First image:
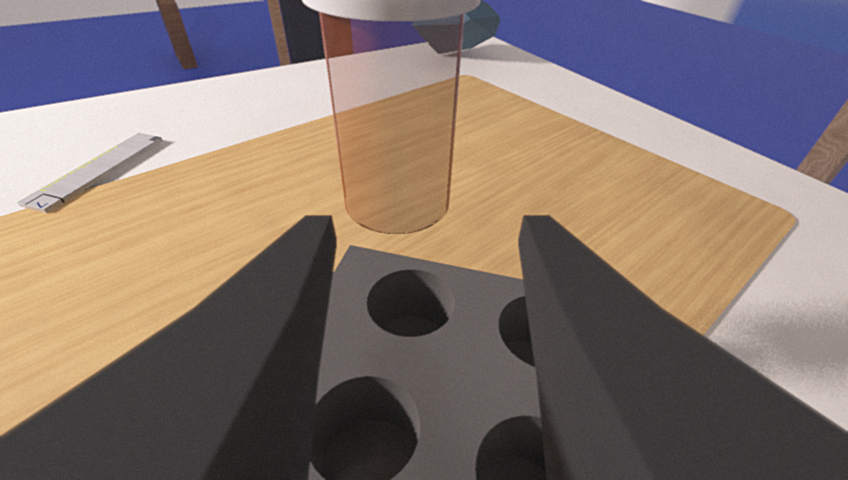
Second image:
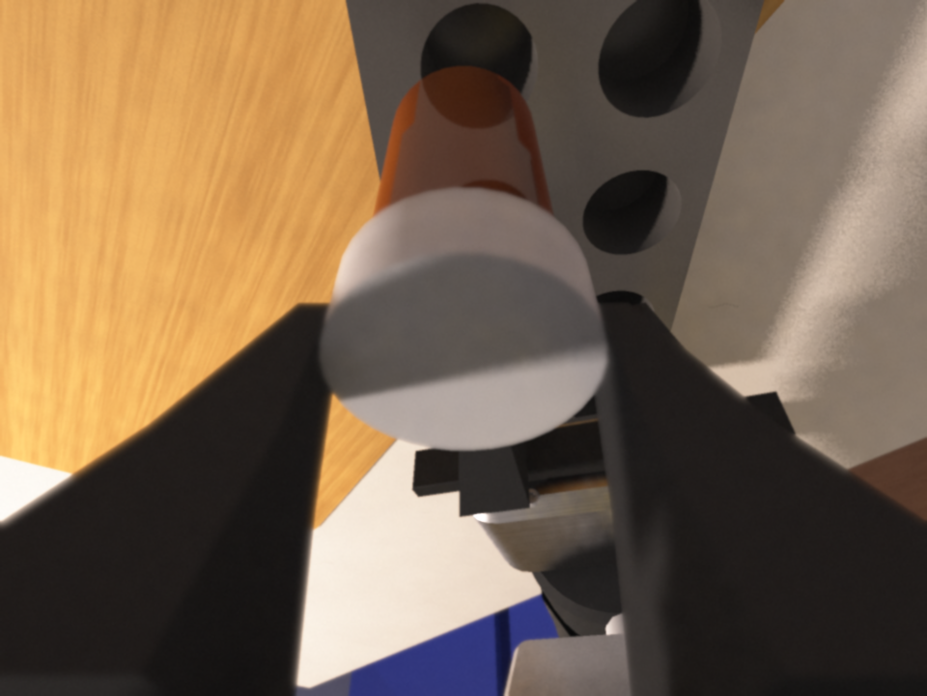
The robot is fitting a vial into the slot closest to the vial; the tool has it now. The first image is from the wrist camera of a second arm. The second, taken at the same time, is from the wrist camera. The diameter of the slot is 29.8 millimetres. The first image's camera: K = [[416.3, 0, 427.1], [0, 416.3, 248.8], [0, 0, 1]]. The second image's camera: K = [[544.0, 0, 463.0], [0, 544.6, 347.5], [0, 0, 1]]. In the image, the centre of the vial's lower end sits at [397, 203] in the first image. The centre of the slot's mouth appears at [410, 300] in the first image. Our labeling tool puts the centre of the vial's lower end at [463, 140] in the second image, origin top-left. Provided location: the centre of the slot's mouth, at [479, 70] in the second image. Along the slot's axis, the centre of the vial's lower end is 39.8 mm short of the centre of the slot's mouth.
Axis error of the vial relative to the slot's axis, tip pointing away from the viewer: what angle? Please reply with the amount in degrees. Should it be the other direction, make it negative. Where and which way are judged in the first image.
0
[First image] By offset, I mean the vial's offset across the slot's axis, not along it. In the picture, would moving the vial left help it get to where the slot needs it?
No
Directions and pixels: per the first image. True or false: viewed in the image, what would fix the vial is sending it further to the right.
True
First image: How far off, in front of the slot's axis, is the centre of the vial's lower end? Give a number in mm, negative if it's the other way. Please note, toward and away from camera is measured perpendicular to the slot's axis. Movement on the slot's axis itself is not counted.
-1.6
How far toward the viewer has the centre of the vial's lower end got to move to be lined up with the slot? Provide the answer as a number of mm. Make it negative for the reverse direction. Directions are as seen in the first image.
1.6
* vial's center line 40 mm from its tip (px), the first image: [393, 50]
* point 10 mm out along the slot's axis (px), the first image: [410, 280]
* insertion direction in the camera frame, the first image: [-0.03, 0.73, 0.68]
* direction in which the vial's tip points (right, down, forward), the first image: [-0.03, 0.73, 0.68]
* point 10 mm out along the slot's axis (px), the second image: [479, 85]
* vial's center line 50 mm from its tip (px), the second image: [463, 301]
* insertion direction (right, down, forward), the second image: [0.00, -0.71, 0.70]
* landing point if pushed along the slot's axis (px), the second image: [463, 70]
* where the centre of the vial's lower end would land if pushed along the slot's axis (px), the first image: [399, 297]
